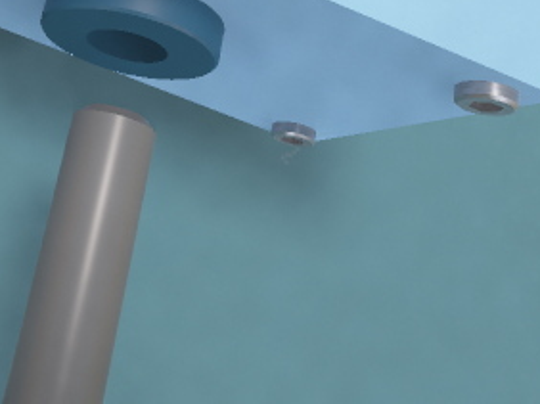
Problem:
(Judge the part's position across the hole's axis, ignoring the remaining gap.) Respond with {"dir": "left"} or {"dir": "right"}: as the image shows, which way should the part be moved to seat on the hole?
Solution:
{"dir": "left"}
